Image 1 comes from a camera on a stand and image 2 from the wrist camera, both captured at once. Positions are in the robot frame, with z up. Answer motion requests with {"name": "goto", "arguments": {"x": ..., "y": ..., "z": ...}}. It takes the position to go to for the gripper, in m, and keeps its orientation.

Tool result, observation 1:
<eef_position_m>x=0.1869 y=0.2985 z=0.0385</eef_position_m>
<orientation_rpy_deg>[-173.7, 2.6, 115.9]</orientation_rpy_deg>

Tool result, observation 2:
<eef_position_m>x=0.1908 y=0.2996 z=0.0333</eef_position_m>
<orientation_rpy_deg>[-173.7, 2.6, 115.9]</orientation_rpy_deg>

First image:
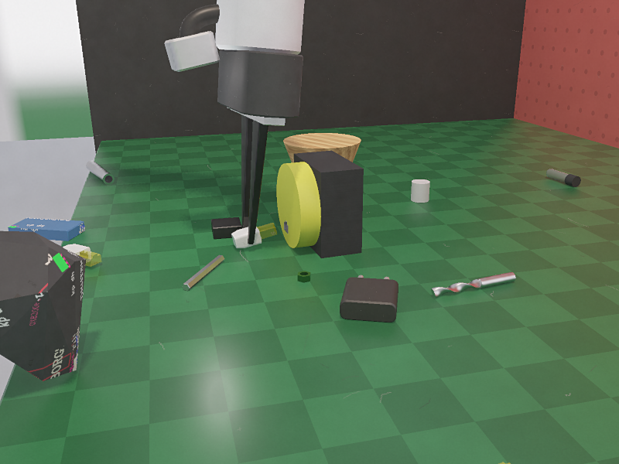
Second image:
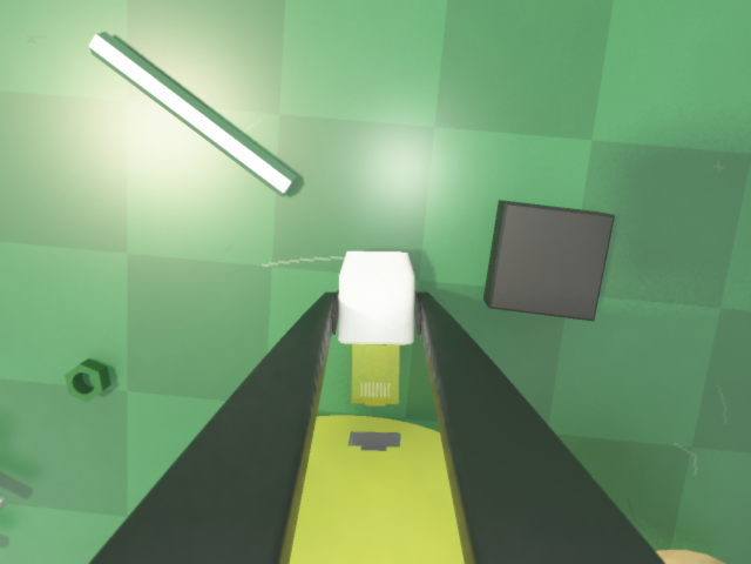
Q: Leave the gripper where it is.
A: {"name": "goto", "arguments": {"x": 0.1908, "y": 0.2996, "z": 0.0333}}
